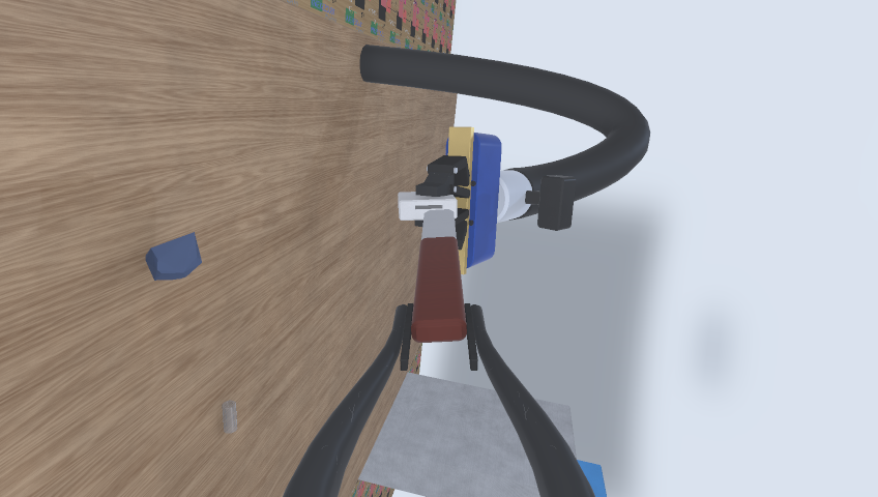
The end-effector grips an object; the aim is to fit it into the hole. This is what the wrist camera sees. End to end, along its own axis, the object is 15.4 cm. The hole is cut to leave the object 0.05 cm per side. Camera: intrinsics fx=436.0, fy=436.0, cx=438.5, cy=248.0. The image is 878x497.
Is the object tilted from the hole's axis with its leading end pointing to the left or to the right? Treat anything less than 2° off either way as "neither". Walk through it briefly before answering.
Leading end at (438, 210)
50 mm back along its center line: (438, 235)
If it were straight, that would be at (448, 227)
The difference has a component of 9.1 px to the left
At about 1.7 px/mm, that's 9.1 / 1.7 = 5.4 mm
Its back end leans asin(5.4 / 50) = 6° that way, so its leading end points to the right
Answer: right

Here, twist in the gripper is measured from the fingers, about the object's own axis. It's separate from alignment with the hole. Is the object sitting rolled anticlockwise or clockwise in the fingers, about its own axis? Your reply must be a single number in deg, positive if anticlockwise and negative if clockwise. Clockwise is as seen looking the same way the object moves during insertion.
+3

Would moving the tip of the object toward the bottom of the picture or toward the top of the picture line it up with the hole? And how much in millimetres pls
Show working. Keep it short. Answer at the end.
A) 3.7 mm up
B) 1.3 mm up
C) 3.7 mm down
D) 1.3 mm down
Leading end at (438, 210), hole at (428, 207)
Gap along the axis ≈ 30.8 mm
Pushed straight in, it lands at (434, 202)
Its miss has a component of 4.8 px toward the top of the picture
Scale that way ≈ 1.3 px/mm
Offset = 4.8 / 1.3 = 3.7 mm
Answer: C

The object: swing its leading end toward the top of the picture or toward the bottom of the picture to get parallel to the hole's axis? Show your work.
Leading end at (438, 210)
50 mm back along its center line: (438, 235)
If it were straight, that would be at (448, 227)
The difference has a component of 7.6 px toward the bottom of the picture
At about 1.65 px/mm, that's 7.6 / 1.65 = 4.6 mm
Its back end leans asin(4.6 / 50) = 5° that way, so its leading end points toward the top of the picture
Answer: down
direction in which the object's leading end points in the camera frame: [0.00, -0.37, 0.93]
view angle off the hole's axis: 12°
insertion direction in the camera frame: [-0.11, -0.29, 0.95]
